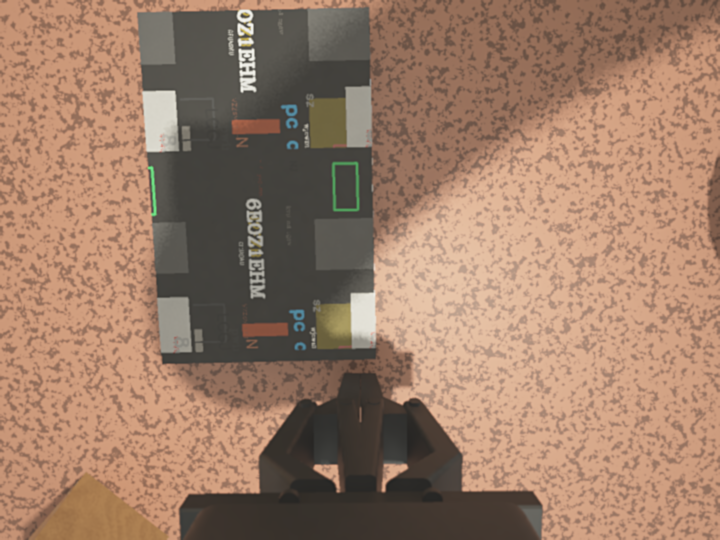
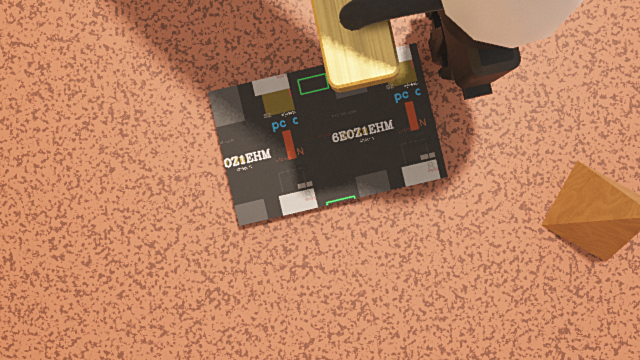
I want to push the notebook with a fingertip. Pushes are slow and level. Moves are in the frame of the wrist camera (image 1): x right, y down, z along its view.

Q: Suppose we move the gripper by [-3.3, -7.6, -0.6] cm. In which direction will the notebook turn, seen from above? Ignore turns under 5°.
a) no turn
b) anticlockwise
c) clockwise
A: a
